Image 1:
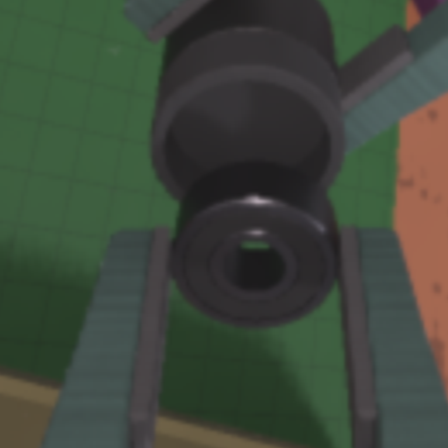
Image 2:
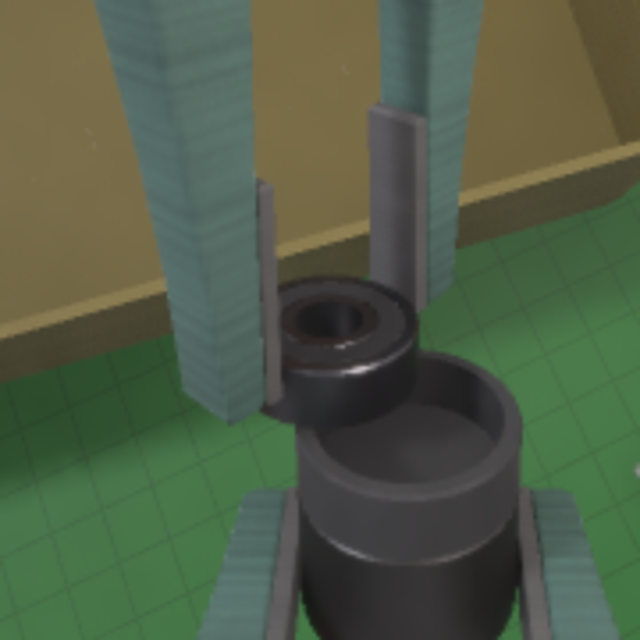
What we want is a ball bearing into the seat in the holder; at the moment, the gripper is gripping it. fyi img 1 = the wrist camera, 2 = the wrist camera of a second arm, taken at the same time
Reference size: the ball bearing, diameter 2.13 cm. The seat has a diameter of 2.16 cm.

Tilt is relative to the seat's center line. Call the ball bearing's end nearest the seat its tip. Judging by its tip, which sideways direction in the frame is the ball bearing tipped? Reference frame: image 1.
Right
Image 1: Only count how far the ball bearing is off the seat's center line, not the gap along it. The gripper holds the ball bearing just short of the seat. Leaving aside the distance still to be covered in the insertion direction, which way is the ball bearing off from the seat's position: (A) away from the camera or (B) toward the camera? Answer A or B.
A
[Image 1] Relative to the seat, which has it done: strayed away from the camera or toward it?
away
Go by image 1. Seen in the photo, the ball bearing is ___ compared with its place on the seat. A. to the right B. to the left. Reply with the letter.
A
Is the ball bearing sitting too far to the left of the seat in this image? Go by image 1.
No
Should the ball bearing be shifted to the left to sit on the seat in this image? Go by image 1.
Yes
